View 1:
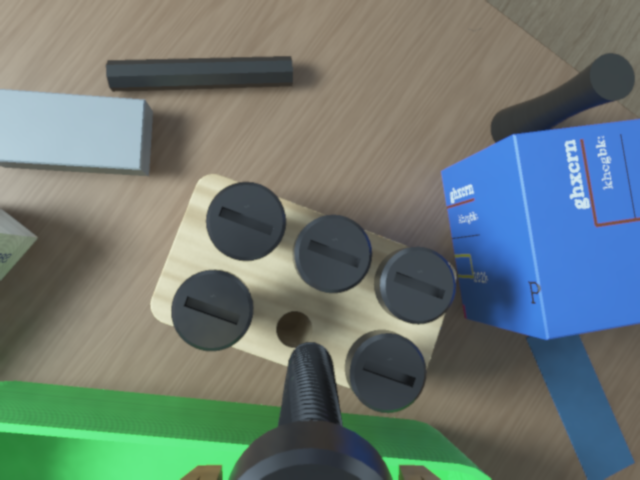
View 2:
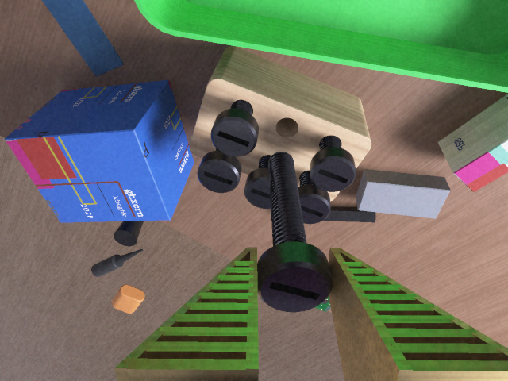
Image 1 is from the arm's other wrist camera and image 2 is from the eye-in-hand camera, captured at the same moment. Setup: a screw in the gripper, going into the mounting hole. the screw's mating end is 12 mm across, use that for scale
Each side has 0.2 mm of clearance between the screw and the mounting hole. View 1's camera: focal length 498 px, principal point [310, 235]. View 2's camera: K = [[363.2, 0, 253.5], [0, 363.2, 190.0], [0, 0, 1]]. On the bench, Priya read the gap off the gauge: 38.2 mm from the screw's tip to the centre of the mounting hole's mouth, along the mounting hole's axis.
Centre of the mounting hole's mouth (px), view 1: [294, 329]
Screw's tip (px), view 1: [310, 363]
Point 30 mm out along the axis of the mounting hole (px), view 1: [302, 343]
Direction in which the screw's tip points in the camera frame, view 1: [0.00, -0.03, 1.00]
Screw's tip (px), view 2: [280, 162]
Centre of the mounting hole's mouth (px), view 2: [287, 127]
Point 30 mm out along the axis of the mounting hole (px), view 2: [284, 159]
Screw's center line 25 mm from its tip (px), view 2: [284, 193]
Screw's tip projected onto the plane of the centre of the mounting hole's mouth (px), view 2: [284, 121]
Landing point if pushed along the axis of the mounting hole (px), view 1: [298, 341]
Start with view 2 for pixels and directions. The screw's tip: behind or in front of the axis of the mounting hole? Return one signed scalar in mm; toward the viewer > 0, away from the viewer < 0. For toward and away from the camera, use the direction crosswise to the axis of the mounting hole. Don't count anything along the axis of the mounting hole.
4
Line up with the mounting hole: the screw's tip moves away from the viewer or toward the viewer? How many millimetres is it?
4 mm away
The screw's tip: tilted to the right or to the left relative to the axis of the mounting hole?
Left
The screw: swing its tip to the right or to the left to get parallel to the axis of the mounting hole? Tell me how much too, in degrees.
6.1° right
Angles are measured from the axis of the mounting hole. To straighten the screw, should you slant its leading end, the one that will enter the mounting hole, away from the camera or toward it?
toward
